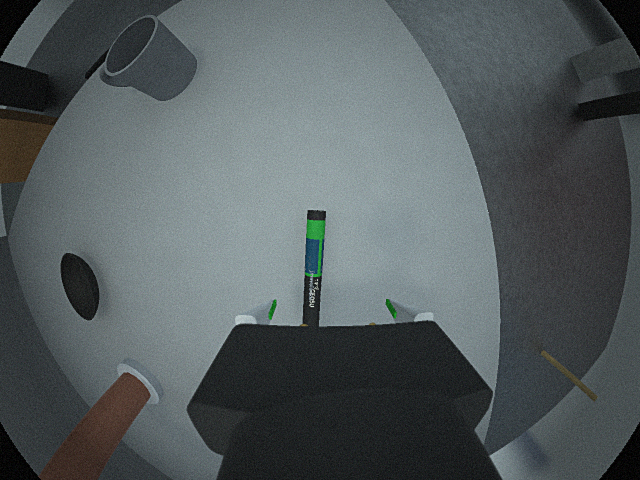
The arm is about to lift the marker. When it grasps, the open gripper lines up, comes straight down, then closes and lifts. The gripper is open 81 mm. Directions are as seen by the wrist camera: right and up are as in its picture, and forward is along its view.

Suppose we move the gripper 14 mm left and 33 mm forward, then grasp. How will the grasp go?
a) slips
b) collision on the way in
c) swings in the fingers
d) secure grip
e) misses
e
